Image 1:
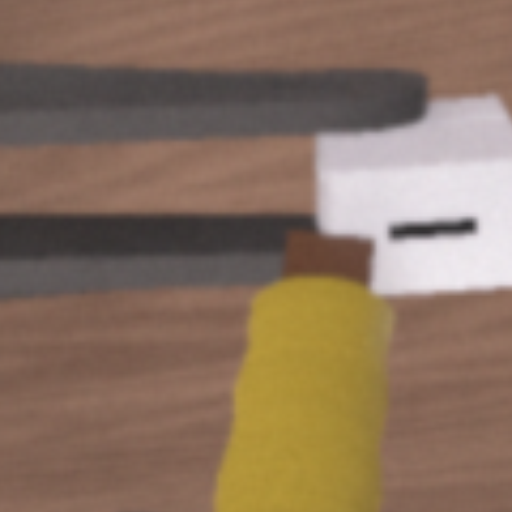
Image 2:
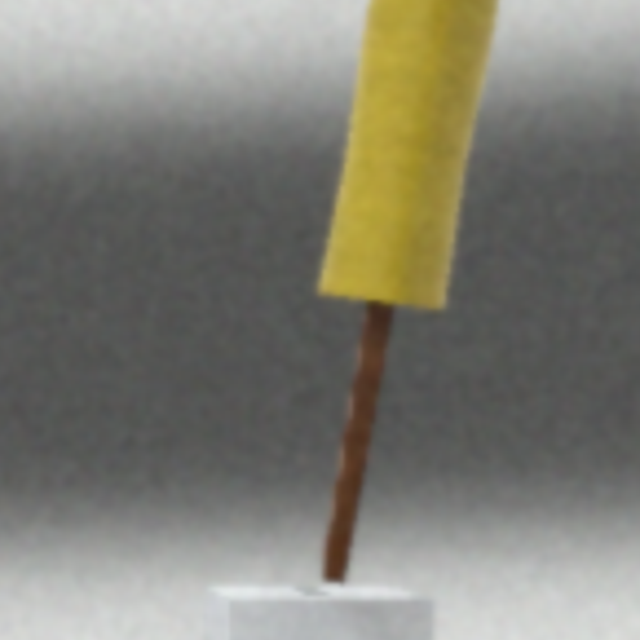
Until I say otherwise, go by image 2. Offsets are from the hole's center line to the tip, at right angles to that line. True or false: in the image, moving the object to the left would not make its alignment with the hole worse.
True

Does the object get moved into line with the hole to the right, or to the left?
left

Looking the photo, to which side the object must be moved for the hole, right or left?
Left

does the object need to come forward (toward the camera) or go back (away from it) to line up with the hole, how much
back, 9.3 mm

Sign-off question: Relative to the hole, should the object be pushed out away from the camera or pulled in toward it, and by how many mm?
Out away from the camera, 9.3 mm

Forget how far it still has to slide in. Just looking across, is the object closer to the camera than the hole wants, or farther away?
closer

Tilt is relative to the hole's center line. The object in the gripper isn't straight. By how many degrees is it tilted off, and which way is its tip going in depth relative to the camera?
6°, tip away from the camera

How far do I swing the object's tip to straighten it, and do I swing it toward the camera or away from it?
6°, toward the camera

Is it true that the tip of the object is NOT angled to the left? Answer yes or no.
no
